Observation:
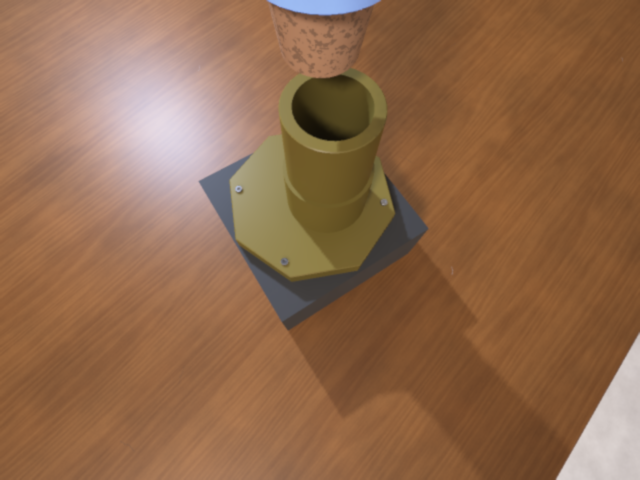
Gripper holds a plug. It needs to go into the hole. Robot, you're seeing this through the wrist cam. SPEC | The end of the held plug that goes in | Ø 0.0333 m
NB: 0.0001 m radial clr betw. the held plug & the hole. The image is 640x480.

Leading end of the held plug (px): (320, 47)
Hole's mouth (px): (333, 106)
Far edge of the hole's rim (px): (334, 73)
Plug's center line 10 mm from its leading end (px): (320, 20)
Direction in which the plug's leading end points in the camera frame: [-0.02, 0.35, 0.94]
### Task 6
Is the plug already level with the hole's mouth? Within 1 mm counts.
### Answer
No
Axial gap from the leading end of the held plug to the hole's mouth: 21.8 mm
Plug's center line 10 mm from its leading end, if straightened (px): (320, 20)
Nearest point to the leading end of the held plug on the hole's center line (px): (336, 61)
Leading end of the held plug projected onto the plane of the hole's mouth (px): (319, 93)
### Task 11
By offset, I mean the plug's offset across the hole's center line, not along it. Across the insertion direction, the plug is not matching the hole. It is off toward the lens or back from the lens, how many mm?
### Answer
Back from the lens, 6.0 mm.
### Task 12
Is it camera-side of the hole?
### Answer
No.
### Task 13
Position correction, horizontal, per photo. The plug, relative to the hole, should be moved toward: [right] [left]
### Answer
Right
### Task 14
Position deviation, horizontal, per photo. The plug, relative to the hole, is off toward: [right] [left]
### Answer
Left
